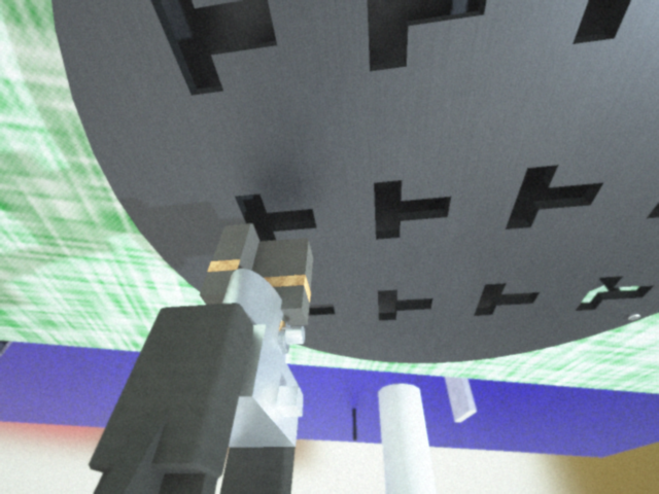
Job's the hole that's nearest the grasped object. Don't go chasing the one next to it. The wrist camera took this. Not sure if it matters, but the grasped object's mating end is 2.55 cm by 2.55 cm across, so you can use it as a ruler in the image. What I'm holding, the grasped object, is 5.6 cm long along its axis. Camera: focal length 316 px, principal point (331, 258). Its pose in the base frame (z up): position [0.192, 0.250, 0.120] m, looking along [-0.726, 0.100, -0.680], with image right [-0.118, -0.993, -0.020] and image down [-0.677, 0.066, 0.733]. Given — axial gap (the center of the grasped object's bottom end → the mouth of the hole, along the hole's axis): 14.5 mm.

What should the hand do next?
It's lined up and straight, so slide it straight in.

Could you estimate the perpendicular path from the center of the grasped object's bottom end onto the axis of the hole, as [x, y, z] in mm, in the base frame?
[0.0, 0.0, 0.0]

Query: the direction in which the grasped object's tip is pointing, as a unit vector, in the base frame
[0.00, 0.00, -1.00]

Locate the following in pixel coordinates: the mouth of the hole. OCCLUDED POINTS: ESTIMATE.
(280, 221)

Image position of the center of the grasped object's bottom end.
(274, 249)

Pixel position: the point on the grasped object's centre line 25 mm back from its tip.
(262, 310)

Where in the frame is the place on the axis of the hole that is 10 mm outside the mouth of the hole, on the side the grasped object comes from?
(276, 240)

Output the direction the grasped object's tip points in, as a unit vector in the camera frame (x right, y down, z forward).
[0.02, -0.73, 0.68]
